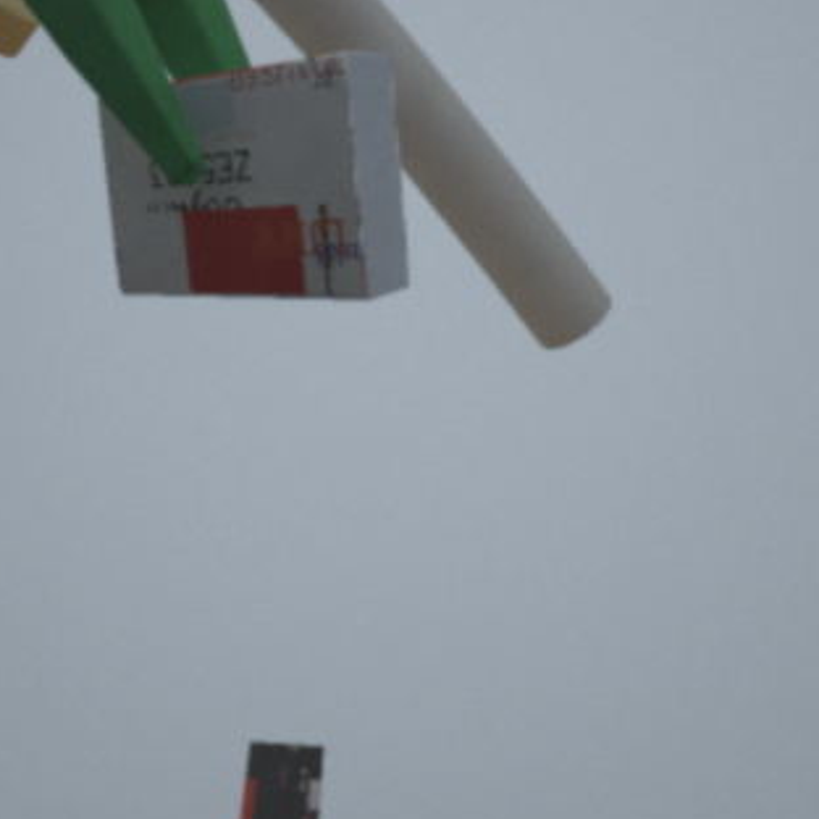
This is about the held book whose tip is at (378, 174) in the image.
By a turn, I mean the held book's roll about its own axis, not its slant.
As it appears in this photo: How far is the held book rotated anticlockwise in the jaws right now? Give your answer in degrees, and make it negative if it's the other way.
14

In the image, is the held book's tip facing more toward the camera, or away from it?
toward

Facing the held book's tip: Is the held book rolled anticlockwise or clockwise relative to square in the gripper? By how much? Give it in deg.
anticlockwise, 14 deg

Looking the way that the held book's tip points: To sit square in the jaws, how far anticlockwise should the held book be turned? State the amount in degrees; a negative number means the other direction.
14
